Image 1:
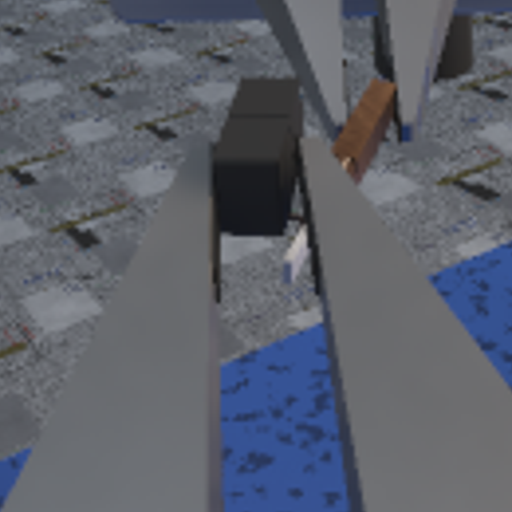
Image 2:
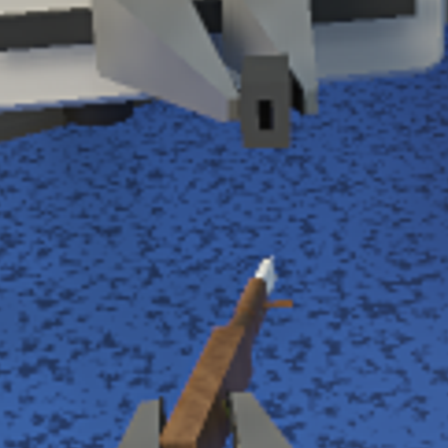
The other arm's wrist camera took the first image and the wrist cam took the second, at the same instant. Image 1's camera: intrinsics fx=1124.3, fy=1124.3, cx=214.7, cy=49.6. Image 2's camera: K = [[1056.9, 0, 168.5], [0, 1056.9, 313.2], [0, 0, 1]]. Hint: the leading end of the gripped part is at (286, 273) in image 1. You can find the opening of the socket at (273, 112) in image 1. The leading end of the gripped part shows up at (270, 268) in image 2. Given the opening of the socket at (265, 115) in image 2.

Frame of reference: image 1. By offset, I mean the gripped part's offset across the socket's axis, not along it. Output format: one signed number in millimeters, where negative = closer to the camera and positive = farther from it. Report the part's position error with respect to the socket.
28.3

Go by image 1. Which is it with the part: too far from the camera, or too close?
Too far from the camera, 28.3 mm.

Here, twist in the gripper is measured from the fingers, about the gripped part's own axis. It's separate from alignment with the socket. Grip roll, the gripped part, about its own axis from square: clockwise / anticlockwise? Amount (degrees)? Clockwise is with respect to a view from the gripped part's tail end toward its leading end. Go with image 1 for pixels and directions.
Unclear from this view: probably between 3° clockwise and 32° anticlockwise. A closer look or another angle would help.

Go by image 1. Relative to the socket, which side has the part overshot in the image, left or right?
Right

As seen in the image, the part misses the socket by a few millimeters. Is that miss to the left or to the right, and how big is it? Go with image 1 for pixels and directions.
To the right, 8.0 mm

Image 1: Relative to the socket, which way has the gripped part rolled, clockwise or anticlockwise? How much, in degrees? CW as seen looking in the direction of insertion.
Unclear from this view: somewhere between 5° clockwise and 30° anticlockwise. A closer look or another angle would help.

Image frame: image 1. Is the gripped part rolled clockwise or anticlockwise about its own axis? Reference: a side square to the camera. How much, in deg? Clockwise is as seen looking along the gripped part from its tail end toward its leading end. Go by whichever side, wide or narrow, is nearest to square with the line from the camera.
Unclear from this view: somewhere between 27° clockwise and 8° anticlockwise. I'd look again from closer, or from another side.
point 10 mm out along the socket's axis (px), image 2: (265, 130)
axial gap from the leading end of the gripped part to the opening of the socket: 0.3 mm
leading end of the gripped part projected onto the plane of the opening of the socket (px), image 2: (270, 268)
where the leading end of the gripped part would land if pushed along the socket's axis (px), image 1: (286, 274)
